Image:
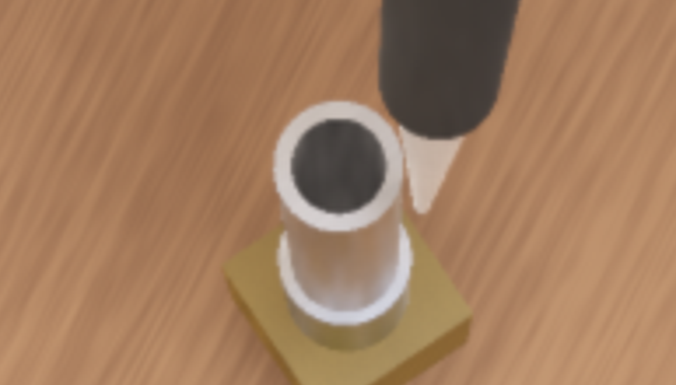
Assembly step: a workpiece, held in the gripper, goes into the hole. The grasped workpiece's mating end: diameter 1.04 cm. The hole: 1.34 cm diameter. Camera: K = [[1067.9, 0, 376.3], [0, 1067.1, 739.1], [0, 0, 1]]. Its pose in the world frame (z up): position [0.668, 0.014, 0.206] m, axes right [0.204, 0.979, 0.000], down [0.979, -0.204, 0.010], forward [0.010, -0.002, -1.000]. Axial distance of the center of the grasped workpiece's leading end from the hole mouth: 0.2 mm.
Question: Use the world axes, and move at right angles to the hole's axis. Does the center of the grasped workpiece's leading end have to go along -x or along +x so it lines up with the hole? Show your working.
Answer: Move right ≈ -11.6 mm, along [0.21, 0.98, 0.00]
Move farther from the camera ≈ 5.5 mm, along [-0.98, 0.21, 0.00]
x: -11.6 × 0.21 + 5.5 × -0.98 = -7.8 mm
Answer: -x
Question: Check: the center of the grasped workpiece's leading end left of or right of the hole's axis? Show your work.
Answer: Lower end at x=421, y=206, hole at x=338, y=166
Gap along the axis ≈ 0.2 mm
Pushed straight in, it lands at x=421, y=206
Its miss has a component of 83.1 px right
Scale that way ≈ 7.16 px/mm
Offset = 83.1 / 7.16 = 11.6 mm
Answer: right
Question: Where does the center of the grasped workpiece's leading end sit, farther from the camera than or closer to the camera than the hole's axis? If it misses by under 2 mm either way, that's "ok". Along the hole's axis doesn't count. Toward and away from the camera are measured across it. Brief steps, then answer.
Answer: Lower end at x=421, y=206, hole at x=338, y=166
Gap along the axis ≈ 0.2 mm
Pushed straight in, it lands at x=421, y=206
Its miss has a component of 39.9 px closer to the camera
Scale that way ≈ 7.19 px/mm
Offset = 39.9 / 7.19 = 5.5 mm
Answer: closer
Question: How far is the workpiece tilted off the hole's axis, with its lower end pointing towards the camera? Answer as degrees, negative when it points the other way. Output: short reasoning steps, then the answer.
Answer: Lower end at x=421, y=206
30 mm back along its center line: x=439, y=73
If it were straight, that would be at x=432, y=74
The difference has a component of 0.5 px farther from the camera
At about 9.02 px/mm, that's 0.5 / 9.02 = 0.1 mm
Its back end leans asin(0.1 / 30) = 0° that way
Answer: 0
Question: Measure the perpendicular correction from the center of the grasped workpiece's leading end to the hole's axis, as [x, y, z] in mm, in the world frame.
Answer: [-7.9, -10.2, 0.0]
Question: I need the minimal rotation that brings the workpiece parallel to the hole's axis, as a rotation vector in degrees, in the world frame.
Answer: [1, 0, 0]
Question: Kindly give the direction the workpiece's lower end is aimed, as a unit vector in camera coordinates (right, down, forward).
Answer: [-0.03, -0.01, 1.00]
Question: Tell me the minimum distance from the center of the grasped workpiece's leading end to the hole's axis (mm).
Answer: 12.9 mm
